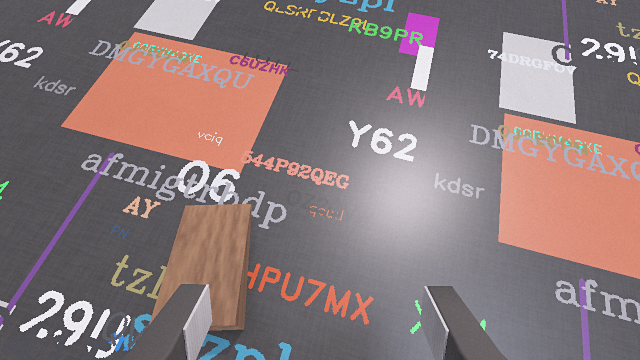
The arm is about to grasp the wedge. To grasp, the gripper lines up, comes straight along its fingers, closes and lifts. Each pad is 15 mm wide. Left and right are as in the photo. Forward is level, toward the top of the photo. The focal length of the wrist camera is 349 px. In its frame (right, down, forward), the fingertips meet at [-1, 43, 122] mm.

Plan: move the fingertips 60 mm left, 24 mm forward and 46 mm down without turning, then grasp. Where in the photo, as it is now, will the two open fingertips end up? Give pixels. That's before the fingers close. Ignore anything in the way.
[122, 267] and [270, 268]

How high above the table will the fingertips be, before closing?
8 mm

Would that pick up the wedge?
Yes.

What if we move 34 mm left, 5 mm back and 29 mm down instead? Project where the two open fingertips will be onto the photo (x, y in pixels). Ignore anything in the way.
[146, 326] and [324, 327]

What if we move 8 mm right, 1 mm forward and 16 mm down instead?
[242, 306] and [429, 307]

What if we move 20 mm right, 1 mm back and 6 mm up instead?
[266, 304] and [487, 306]

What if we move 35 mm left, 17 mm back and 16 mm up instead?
[63, 357] and [323, 358]

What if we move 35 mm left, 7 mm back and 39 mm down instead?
[151, 332] and [320, 333]

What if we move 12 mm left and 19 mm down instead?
[193, 310] and [378, 311]

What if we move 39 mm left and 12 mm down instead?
[115, 307] and [311, 308]
